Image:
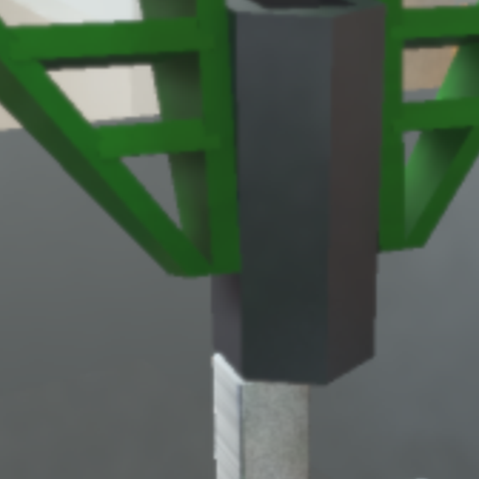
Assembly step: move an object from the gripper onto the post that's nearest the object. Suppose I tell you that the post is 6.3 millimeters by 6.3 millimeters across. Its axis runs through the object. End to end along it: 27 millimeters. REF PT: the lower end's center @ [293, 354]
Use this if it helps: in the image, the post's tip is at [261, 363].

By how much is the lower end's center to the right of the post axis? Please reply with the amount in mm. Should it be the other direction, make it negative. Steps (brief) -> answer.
Lower end at [293, 354], post at [261, 363]
Gap along the axis ≈ 2.4 mm
Pushed straight on, it lands at [293, 382]
Its miss has a component of 31.6 px to the right
Scale that way ≈ 12.54 px/mm
Offset = 31.6 / 12.54 = 2.5 mm
Answer: 2.5
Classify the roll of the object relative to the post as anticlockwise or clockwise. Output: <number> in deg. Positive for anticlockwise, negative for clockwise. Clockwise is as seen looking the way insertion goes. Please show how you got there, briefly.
Across its lower end, its midline runs from [226, 366] to [357, 344]
Matched to the post, that would run from [226, 366] to [357, 344]
So it's rolled about 0°
Answer: 0
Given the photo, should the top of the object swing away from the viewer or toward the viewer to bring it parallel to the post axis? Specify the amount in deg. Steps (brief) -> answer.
Lower end at [293, 354]
20 mm back along its center line: [294, 102]
If it were straight, that would be at [292, 100]
The difference has a component of 1.6 px toward the viewer
At about 3.31 px/mm, that's 1.6 / 3.31 = 0.5 mm
Its top leans asin(0.5 / 20) = 1° that way, so its lower end points away from the viewer
Answer: away, 1°
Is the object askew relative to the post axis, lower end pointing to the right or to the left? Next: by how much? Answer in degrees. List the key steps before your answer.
Lower end at [293, 354]
20 mm back along its center line: [294, 102]
If it were straight, that would be at [292, 100]
The difference has a component of 1.4 px to the right
At about 13.98 px/mm, that's 1.4 / 13.98 = 0.1 mm
Its top leans asin(0.1 / 20) = 0° that way
Answer: 0°
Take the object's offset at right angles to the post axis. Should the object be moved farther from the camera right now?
Yes
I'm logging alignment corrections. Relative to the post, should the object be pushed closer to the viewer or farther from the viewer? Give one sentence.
It should be pushed farther from the viewer.
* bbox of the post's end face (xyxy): [211, 343, 313, 385]
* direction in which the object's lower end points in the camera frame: [-0.06, 0.89, 0.46]
